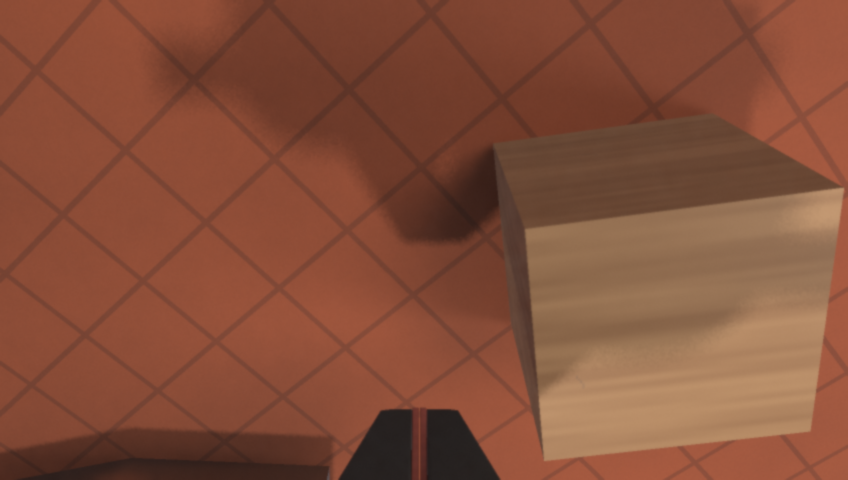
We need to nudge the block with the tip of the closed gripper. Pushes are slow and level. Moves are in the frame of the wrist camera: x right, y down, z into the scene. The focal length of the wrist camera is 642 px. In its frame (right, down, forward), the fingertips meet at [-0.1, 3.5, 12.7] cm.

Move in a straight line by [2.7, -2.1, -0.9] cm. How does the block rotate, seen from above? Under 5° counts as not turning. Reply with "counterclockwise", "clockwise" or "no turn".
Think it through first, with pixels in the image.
The push goes from [419, 418] to [567, 319].
In the image, it goes mostly right.
The center of mass is at [635, 272]. Projected to the push's height, it's at [667, 321].
The push's line passes above the center of mass.
Pushing right, above the center of mass, turns it clockwise.
Answer: clockwise
